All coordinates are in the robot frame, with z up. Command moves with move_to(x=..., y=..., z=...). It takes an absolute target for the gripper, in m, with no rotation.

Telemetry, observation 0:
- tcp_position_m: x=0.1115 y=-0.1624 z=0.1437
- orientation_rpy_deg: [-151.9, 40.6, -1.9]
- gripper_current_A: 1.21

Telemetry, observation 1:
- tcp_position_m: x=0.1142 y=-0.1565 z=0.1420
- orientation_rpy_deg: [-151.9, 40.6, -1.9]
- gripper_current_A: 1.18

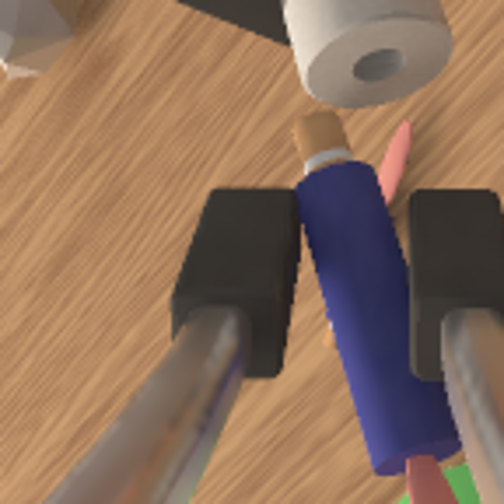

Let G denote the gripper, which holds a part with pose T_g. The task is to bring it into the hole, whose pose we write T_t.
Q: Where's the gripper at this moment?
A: x=0.1142 y=-0.1565 z=0.1420
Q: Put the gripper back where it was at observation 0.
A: move_to(x=0.1115, y=-0.1624, z=0.1437)
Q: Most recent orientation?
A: [-151.9, 40.6, -1.9]
